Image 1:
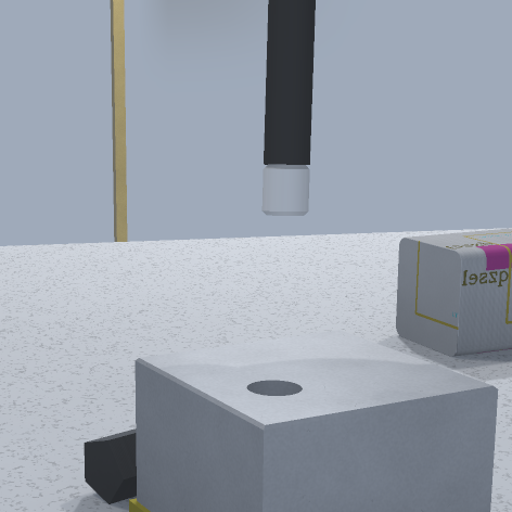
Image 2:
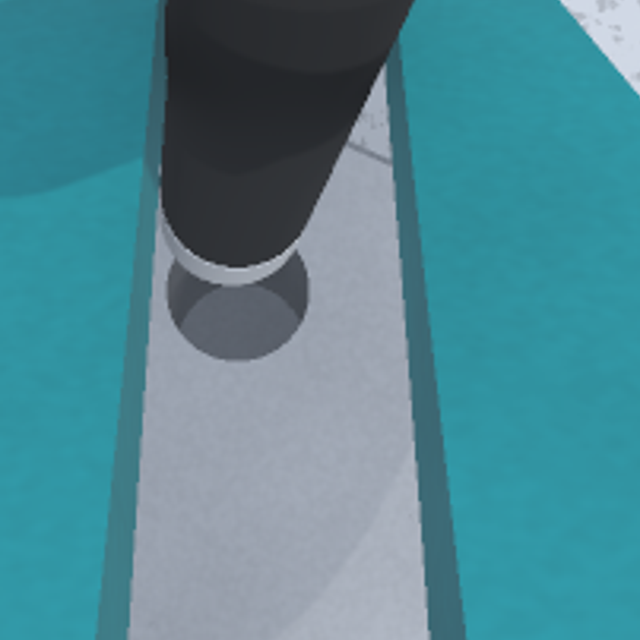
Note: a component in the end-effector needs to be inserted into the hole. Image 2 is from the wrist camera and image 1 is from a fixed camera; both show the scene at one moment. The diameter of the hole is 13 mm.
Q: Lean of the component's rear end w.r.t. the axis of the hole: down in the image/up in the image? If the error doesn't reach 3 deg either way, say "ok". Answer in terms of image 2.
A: down
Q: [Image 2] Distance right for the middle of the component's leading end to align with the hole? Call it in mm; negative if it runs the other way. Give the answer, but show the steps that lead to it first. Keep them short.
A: Bottom at [231, 214], hole at [238, 290]
Gap along the axis ≈ 40.7 mm
Pushed straight in, it lands at [238, 326]
Its miss has a component of 0.7 px right
Scale that way ≈ 11.06 px/mm
Offset = 0.7 / 11.06 = 0.1 mm
Final answer: -0.1
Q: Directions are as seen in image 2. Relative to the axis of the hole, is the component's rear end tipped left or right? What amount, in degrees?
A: 3 deg right
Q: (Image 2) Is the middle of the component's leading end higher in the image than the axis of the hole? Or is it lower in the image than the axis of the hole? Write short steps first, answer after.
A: Bottom at [231, 214], hole at [238, 290]
Gap along the axis ≈ 40.7 mm
Pushed straight in, it lands at [238, 326]
Its miss has a component of 36.5 px down in the image
Scale that way ≈ 10.94 px/mm
Offset = 36.5 / 10.94 = 3.3 mm
Final answer: lower
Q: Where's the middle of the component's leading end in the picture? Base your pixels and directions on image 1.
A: [285, 215]
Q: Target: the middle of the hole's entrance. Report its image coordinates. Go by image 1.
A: [274, 387]
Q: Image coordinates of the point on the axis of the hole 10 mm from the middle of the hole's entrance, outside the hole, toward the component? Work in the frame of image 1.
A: [275, 347]
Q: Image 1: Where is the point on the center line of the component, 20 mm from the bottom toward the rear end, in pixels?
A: [287, 127]
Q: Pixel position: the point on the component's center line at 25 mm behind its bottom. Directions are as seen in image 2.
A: [245, 158]
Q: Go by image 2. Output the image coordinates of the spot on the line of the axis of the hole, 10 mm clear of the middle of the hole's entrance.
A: [236, 265]
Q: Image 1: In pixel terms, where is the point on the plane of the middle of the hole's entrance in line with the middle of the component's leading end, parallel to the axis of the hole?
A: [282, 384]
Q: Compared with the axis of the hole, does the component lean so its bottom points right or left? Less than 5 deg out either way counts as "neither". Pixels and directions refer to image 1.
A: neither
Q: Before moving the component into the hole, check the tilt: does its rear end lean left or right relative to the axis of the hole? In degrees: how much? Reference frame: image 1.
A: 1 deg right
